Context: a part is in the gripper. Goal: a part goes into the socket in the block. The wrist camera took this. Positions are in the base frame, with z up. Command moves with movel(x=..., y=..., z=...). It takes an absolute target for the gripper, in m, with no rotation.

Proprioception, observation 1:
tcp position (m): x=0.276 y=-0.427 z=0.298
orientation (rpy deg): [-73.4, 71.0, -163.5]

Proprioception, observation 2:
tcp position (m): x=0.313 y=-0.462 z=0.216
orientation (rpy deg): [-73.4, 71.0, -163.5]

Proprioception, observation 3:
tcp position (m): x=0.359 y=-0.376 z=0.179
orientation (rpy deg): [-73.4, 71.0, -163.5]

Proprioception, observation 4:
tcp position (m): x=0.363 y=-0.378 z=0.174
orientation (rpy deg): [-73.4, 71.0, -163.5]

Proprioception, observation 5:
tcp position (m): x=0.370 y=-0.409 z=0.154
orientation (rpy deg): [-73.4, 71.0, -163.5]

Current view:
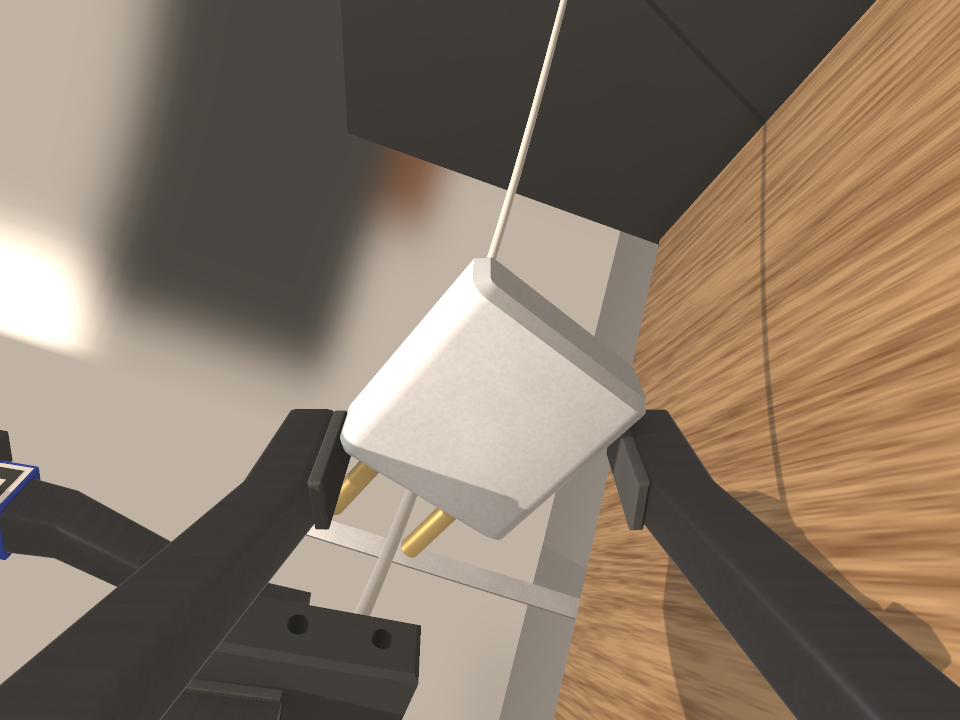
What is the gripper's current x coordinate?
0.370
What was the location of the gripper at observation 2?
x=0.313 y=-0.462 z=0.216
